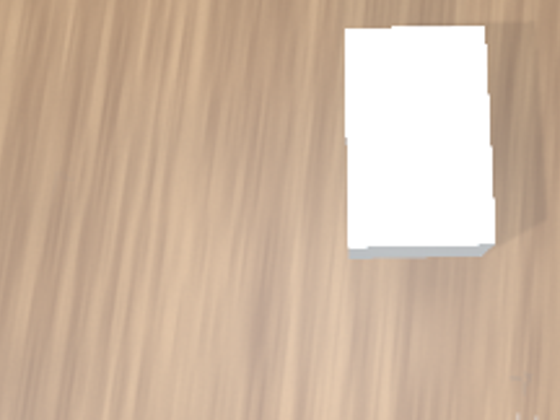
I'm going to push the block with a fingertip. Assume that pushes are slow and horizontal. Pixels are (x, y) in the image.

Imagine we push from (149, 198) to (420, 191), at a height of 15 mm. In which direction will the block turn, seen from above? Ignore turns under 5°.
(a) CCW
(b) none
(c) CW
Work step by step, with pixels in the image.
In the image, it goes mostly right.
The center of mass is at (415, 145). Projected to the push's height, it's at (416, 140).
The push's line passes below the center of mass.
Pushing right, below the center of mass, turns it counterclockwise.
Answer: a
